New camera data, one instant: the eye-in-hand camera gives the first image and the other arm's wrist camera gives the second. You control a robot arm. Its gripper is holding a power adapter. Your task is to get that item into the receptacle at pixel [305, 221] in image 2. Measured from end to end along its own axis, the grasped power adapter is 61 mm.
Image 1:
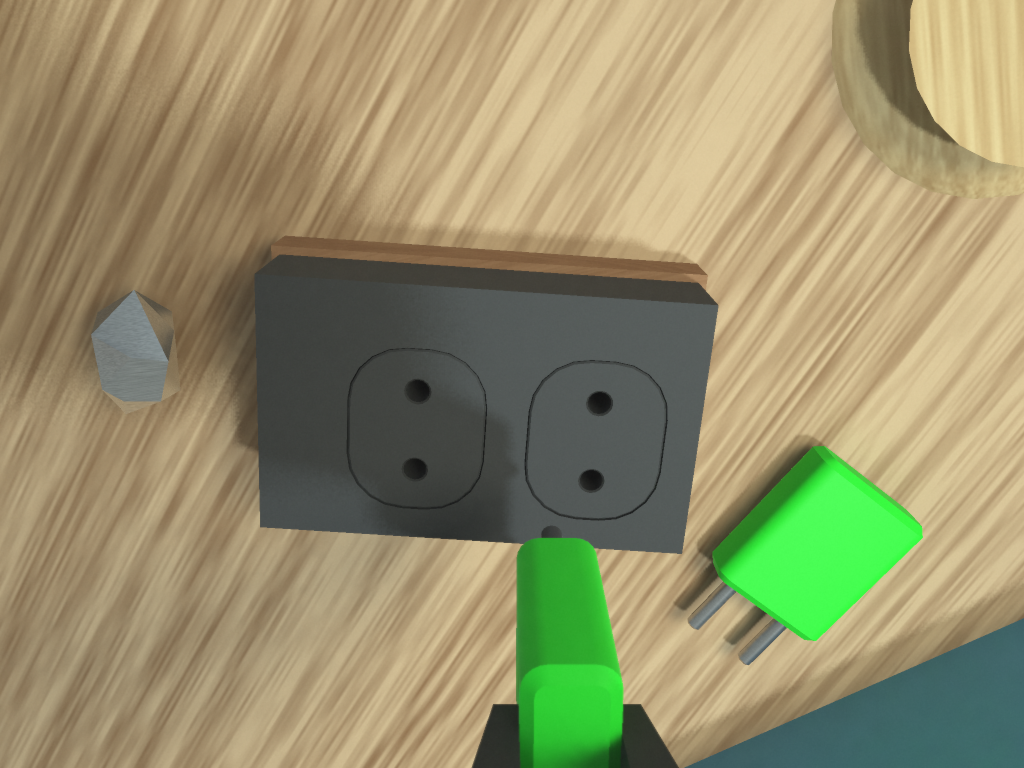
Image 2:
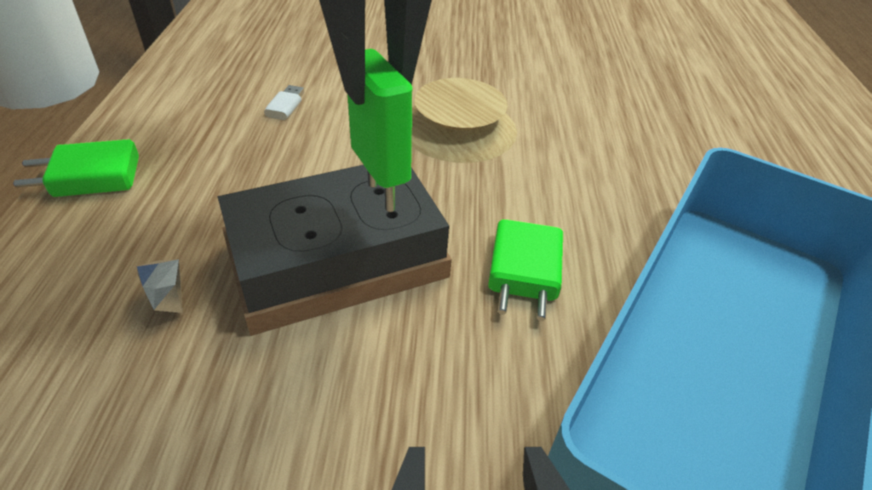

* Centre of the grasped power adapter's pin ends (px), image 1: [550, 575]
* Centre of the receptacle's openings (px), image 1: [416, 431]
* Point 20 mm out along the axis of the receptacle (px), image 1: [406, 467]
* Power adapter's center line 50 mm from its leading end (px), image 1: [565, 729]
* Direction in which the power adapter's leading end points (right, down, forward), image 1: [0.00, -0.29, 0.96]
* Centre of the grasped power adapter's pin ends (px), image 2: [381, 197]
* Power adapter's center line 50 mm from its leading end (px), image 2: [378, 95]
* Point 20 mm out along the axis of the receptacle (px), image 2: [300, 189]
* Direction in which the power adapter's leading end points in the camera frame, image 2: [-0.04, 0.73, 0.68]
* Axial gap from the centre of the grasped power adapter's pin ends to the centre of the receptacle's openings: 0.0232 m
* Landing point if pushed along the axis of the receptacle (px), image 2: [382, 234]
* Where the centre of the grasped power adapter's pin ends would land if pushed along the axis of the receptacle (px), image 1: [546, 523]
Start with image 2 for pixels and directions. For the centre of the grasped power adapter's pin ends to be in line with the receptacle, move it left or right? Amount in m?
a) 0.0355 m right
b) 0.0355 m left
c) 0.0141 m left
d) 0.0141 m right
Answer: b
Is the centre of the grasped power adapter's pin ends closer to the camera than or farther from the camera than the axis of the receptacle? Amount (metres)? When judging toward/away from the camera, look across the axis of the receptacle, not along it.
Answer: Closer, 0.0130 m
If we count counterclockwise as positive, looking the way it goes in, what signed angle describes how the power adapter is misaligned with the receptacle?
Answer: 4°
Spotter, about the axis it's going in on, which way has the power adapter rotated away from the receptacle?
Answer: Counterclockwise
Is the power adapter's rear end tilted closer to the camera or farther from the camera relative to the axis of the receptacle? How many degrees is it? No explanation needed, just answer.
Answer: Farther, 2°
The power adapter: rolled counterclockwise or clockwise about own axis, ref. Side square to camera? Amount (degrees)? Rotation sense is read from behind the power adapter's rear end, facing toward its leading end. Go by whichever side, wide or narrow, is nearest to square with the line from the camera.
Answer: Counterclockwise, 22°
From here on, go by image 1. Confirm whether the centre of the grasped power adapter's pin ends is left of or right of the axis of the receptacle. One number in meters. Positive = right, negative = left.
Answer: 0.0315
